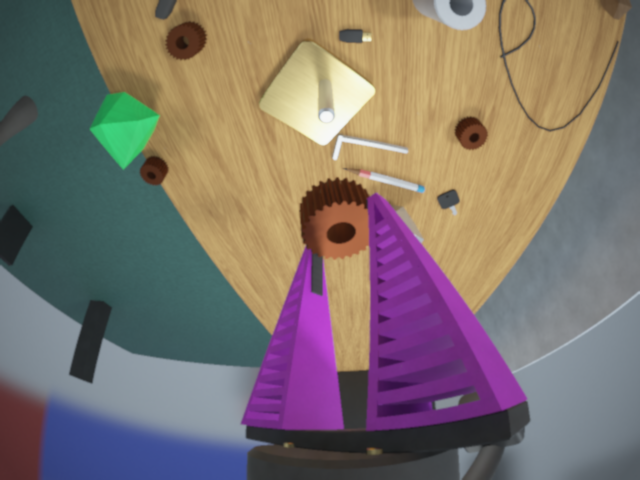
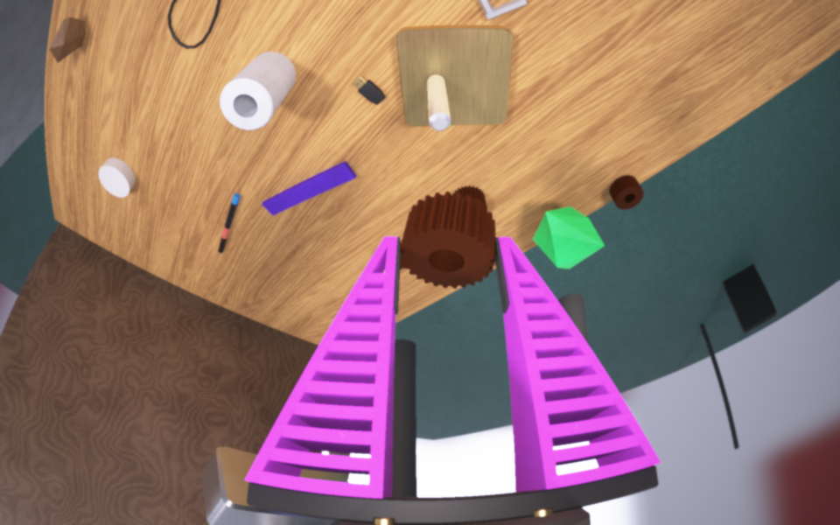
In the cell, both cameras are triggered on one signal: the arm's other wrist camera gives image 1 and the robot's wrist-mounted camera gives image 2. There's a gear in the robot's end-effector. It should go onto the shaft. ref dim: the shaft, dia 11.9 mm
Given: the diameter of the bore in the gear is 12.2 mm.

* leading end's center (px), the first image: (335, 207)
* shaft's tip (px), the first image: (326, 117)
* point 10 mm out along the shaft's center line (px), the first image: (326, 124)
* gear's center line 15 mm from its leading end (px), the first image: (340, 230)
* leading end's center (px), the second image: (451, 225)
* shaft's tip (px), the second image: (440, 123)
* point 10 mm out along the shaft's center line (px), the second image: (441, 133)
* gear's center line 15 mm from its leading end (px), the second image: (446, 257)
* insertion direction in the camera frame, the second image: [0.00, -0.79, 0.61]
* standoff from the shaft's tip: 81 mm
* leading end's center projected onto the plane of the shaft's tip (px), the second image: (441, 117)
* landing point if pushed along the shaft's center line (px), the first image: (330, 120)
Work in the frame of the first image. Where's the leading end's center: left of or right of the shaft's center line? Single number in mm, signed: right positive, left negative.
2
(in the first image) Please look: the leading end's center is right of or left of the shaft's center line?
right
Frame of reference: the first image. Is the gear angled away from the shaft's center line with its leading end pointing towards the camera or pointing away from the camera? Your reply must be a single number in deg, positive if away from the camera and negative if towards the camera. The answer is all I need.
7
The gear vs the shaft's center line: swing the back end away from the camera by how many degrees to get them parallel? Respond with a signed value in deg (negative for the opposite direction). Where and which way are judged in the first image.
7
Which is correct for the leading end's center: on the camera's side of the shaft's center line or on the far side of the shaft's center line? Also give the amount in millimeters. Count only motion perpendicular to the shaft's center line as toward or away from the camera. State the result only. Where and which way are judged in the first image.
far side, 3 mm
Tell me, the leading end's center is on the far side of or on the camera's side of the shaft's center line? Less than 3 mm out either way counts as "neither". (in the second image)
camera's side
